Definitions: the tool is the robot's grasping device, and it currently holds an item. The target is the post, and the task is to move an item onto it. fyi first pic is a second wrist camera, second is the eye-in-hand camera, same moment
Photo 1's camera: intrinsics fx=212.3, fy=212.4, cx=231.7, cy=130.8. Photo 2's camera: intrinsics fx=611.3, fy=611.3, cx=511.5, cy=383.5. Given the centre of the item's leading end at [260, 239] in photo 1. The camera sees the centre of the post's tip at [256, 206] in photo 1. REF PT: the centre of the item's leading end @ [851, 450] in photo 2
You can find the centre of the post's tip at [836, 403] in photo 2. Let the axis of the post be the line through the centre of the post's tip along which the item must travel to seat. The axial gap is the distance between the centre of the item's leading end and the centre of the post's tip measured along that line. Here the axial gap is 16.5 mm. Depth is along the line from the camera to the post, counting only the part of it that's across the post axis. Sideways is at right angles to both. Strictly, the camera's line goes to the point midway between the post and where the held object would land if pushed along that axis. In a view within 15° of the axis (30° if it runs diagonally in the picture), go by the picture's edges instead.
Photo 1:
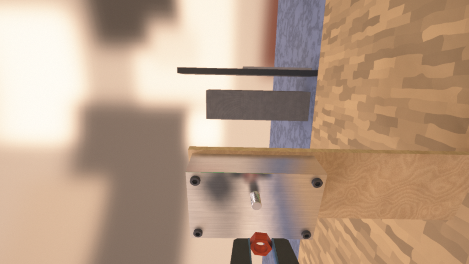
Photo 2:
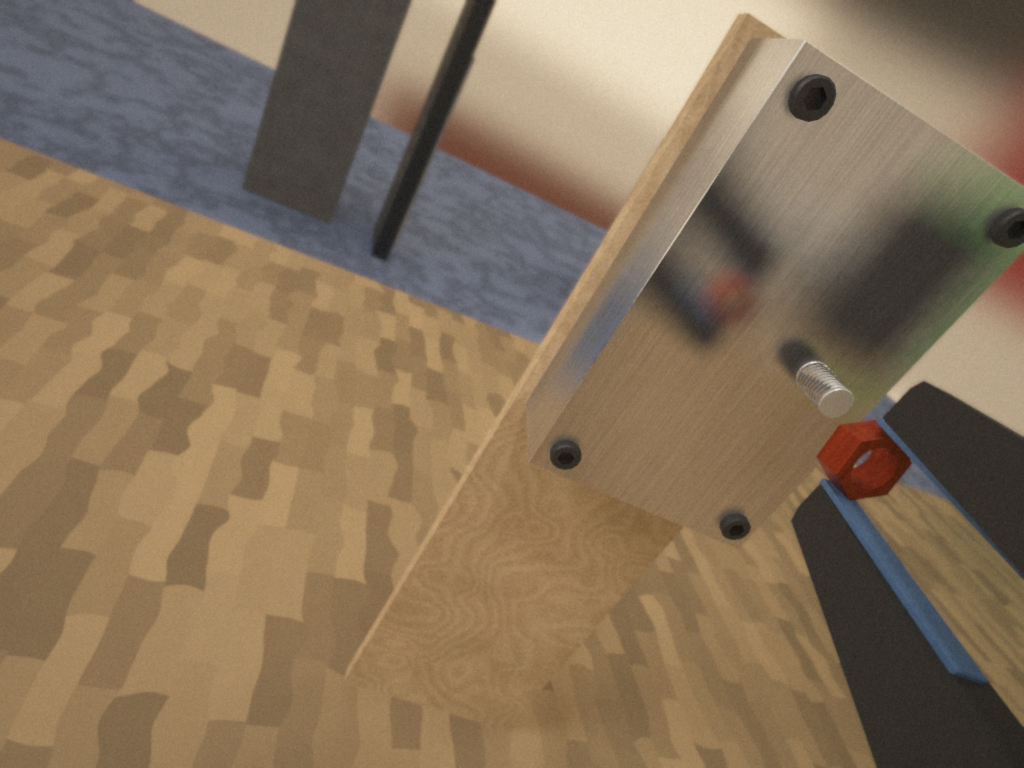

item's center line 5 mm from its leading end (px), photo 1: [260, 247]
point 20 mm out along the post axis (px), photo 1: [261, 236]
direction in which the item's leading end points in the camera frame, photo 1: [0.14, -0.30, 0.94]
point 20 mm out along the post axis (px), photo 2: [901, 478]
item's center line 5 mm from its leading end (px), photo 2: [874, 468]
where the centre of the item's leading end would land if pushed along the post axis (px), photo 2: [803, 391]
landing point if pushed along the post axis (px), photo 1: [257, 215]

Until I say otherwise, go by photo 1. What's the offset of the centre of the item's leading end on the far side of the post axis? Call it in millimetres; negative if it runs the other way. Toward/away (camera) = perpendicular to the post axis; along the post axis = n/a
7

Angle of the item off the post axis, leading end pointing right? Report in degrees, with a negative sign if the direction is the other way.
7.2

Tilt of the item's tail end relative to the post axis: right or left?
left

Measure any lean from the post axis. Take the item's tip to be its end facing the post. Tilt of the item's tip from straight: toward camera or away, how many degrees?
Away, 6.0°
